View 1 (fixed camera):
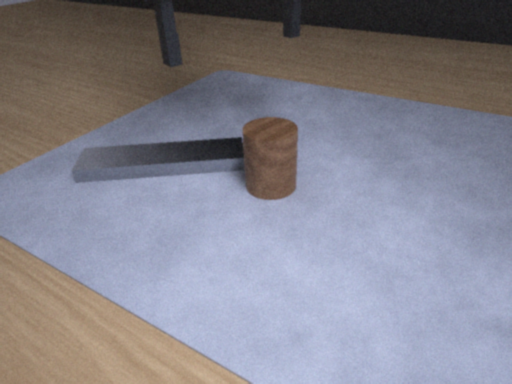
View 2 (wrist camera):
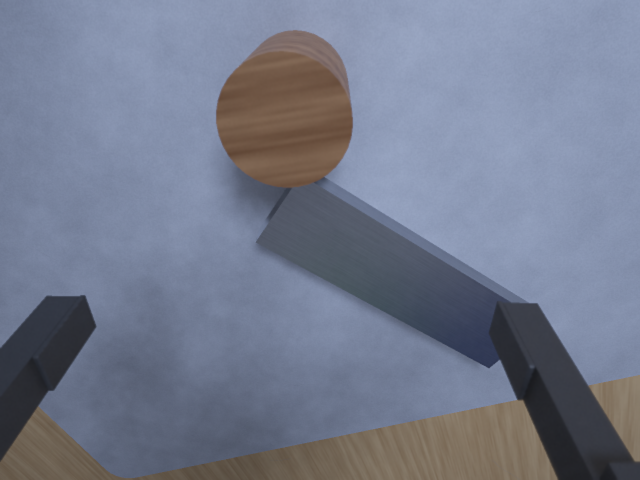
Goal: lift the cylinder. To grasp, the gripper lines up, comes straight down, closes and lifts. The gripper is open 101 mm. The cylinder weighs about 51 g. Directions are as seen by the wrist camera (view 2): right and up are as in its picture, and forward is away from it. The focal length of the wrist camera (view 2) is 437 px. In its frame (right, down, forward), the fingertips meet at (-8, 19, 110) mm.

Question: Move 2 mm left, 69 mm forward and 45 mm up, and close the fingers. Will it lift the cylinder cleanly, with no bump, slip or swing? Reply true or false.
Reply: false

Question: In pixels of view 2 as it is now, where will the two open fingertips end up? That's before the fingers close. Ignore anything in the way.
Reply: (174, 173) and (421, 175)

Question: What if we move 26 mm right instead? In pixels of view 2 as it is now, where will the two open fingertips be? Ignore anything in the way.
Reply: (192, 310) and (595, 317)

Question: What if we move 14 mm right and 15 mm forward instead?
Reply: (167, 302) and (520, 307)

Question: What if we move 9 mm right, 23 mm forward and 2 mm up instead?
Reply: (159, 290) and (490, 295)
